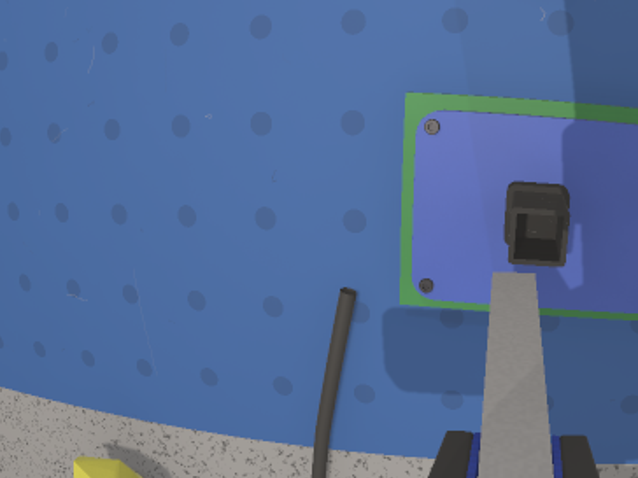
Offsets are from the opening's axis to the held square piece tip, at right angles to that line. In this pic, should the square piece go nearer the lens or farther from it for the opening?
Nearer

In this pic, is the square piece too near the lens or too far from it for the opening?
Too far

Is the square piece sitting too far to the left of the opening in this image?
Yes

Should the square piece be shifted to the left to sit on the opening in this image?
No

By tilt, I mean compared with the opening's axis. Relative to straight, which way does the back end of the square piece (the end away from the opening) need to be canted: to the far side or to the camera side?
Camera side
